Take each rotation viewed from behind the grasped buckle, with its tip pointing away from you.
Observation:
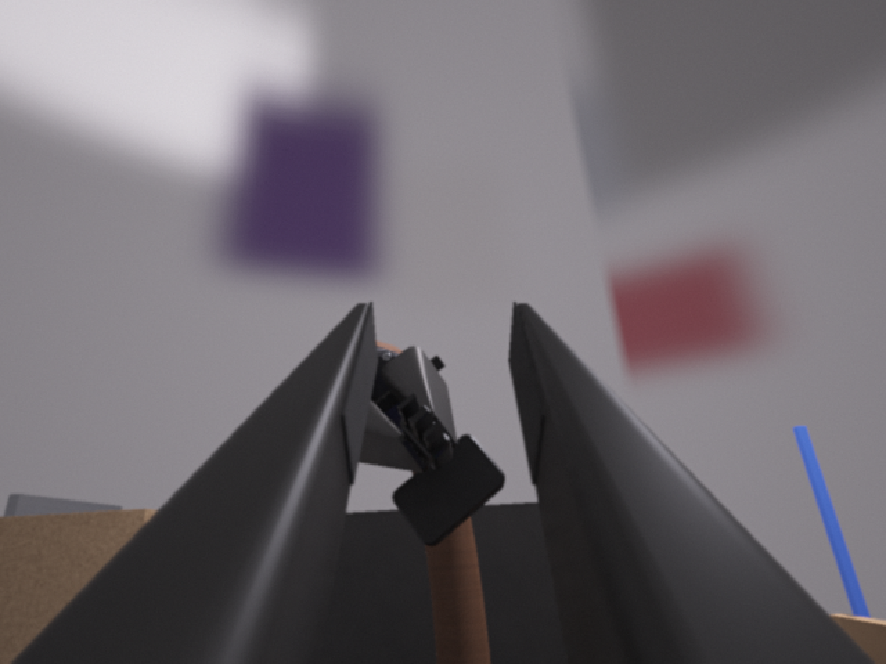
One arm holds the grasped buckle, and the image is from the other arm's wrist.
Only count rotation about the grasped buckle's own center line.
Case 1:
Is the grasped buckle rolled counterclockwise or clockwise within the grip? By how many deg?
Clockwise, 4.2 degrees
